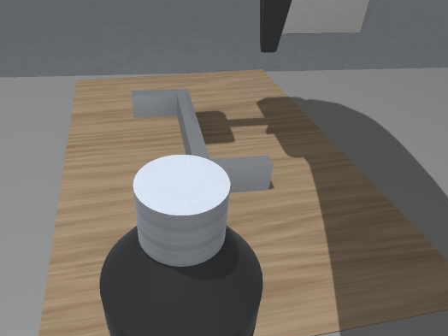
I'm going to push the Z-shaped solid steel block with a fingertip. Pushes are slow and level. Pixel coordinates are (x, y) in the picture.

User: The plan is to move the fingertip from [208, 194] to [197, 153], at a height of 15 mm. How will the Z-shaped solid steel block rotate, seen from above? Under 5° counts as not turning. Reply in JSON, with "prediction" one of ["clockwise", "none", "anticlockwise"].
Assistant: {"prediction": "none"}
